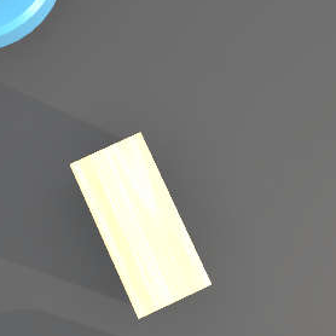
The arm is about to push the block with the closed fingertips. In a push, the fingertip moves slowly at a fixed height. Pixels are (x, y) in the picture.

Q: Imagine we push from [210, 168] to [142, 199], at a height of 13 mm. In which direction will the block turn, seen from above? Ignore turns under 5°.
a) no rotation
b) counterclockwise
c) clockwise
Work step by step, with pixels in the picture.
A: In the picture, it goes mostly left.
The center of mass is at [139, 224].
The push's line passes above the center of mass.
Pushing left, above the center of mass, turns it counterclockwise.
Answer: b
